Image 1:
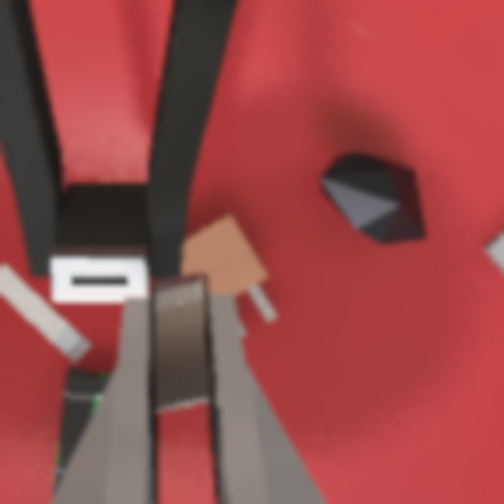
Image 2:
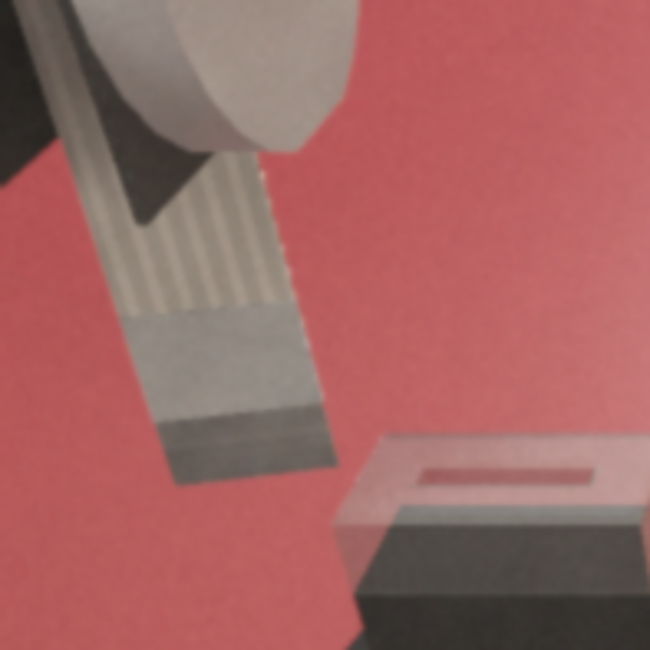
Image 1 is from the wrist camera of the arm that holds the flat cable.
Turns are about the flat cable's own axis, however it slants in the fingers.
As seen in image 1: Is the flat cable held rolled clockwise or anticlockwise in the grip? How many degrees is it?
anticlockwise, 15°

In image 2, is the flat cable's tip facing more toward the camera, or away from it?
away

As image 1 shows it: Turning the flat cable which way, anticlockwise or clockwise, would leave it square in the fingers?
clockwise

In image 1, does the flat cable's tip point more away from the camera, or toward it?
away
